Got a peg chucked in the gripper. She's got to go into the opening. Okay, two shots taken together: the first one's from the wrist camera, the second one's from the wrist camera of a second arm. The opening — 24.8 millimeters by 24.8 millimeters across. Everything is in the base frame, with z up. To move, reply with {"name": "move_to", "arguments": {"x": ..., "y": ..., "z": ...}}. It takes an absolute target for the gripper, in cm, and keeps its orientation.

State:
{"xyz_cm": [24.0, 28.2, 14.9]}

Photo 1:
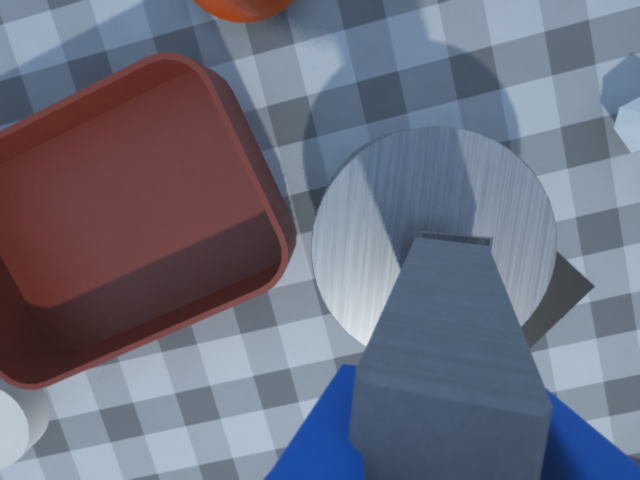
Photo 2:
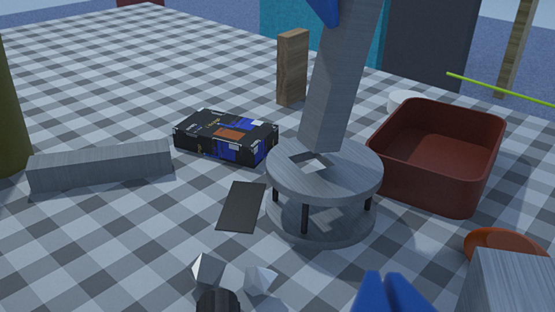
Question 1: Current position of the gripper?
[24.0, 28.2, 14.9]
